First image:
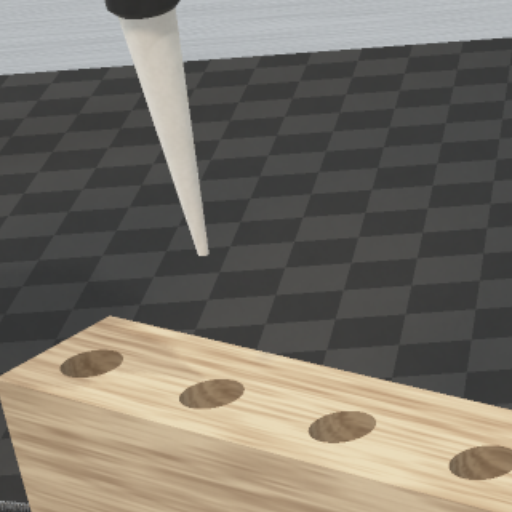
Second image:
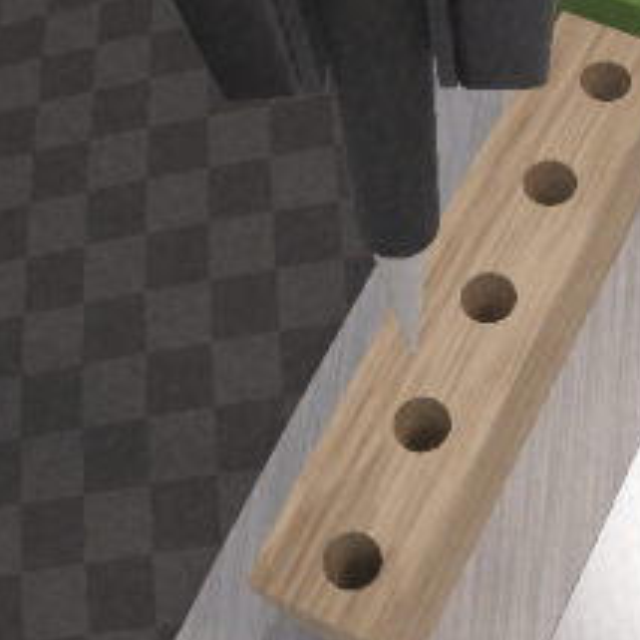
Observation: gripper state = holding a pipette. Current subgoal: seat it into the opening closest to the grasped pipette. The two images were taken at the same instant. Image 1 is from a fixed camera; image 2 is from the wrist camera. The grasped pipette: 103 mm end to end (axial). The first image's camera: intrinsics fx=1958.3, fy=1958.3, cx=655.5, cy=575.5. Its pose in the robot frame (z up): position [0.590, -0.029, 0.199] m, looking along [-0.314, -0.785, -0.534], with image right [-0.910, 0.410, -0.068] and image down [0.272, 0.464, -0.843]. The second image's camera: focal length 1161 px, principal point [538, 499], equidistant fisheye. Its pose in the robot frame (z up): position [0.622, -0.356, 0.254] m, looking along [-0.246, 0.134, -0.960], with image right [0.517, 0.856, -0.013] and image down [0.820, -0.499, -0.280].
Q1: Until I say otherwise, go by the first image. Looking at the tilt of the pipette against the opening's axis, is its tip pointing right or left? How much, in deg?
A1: 1 deg right
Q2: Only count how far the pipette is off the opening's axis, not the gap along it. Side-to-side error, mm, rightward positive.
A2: 3.4 mm
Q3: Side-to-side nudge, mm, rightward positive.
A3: -3.4 mm
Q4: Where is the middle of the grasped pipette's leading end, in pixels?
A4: [203, 253]
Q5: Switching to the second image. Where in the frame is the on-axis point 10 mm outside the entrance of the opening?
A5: [416, 405]
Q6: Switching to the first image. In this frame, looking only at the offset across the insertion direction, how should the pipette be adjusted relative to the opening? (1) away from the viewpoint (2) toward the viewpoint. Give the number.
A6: 1
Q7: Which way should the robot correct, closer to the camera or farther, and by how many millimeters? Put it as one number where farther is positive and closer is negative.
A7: +2.4 mm
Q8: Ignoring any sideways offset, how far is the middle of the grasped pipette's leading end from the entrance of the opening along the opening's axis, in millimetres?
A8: 26.2 mm
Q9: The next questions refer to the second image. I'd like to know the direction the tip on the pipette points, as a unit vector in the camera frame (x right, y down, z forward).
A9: [-0.05, 0.28, 0.96]
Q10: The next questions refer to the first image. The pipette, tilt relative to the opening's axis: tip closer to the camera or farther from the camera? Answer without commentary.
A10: Farther
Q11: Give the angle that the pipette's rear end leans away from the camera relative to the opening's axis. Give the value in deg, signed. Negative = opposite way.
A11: -4
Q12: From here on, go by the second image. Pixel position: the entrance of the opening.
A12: [422, 424]
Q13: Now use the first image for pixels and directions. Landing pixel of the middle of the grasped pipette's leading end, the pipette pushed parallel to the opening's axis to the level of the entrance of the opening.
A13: [232, 396]
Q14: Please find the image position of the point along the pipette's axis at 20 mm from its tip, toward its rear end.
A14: [176, 139]
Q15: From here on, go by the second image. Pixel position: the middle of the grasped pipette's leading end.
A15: [411, 348]
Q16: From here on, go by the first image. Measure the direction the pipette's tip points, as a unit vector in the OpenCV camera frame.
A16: [0.07, 0.80, 0.59]
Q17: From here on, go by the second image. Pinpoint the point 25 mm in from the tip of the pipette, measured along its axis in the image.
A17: [404, 280]
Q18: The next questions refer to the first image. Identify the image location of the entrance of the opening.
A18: [211, 393]
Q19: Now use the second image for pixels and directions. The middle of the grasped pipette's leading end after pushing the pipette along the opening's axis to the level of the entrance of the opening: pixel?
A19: [427, 404]
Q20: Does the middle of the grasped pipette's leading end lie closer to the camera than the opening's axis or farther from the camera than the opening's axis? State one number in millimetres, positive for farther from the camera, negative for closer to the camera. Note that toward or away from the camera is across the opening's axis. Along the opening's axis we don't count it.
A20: 3.6
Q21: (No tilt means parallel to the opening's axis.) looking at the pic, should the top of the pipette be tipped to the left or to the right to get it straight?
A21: left
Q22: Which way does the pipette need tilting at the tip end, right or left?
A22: Right
